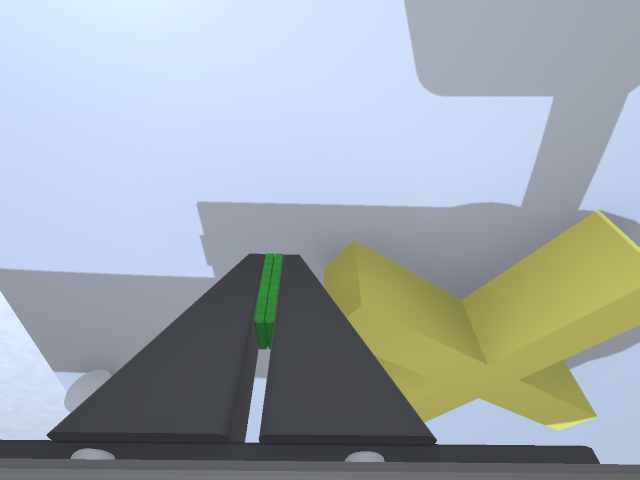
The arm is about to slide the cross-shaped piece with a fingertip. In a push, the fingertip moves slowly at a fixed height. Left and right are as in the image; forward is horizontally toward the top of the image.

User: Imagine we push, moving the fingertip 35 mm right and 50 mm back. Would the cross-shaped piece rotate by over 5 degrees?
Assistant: Yes

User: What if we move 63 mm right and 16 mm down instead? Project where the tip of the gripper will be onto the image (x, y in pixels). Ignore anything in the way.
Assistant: [491, 230]

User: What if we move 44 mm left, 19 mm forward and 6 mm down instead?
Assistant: [90, 192]
